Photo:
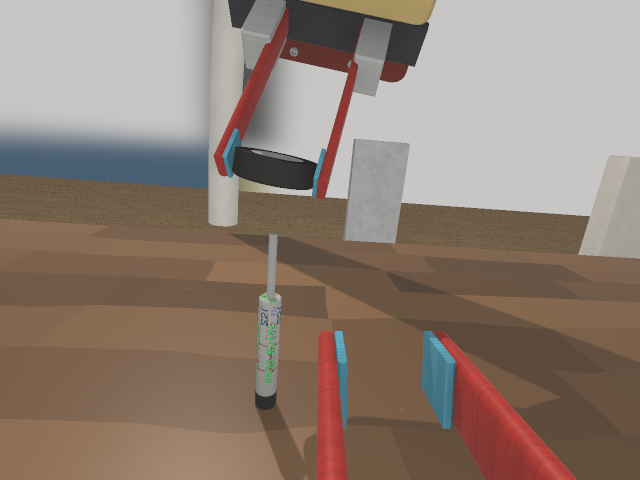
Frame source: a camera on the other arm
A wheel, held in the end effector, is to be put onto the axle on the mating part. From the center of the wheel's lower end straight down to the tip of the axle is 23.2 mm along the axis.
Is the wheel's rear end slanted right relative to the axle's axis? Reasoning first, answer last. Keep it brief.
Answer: Leading end at [273, 179]
10 mm back along its center line: [278, 155]
If it were straight, that would be at [274, 154]
The difference has a component of 3.2 px right
At about 2.52 px/mm, that's 3.2 / 2.52 = 1.3 mm
Its rear end leans asin(1.3 / 10) = 7° that way, so its leading end points left
Final answer: Yes
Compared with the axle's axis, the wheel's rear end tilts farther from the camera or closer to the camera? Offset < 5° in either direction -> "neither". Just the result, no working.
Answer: neither
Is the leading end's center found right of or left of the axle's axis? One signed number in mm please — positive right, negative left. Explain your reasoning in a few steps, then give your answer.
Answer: Leading end at [273, 179], axle at [273, 233]
Gap along the axis ≈ 23.2 mm
Pushed straight on, it lands at [271, 234]
Its miss has a component of 2.3 px left
Scale that way ≈ 2.36 px/mm
Offset = 2.3 / 2.36 = 1.0 mm
Final answer: -1.0
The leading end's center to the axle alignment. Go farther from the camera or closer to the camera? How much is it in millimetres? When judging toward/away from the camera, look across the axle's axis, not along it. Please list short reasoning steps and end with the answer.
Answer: Leading end at [273, 179], axle at [273, 233]
Gap along the axis ≈ 23.2 mm
Pushed straight on, it lands at [271, 234]
Its miss has a component of 0.5 px closer to the camera
Scale that way ≈ 0.65 px/mm
Offset = 0.5 / 0.65 = 0.8 mm
Final answer: Farther, 0.8 mm
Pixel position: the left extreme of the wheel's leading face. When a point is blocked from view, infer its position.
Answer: [231, 171]
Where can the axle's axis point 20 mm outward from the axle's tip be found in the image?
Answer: [275, 187]
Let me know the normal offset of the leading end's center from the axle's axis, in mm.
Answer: 1.3 mm
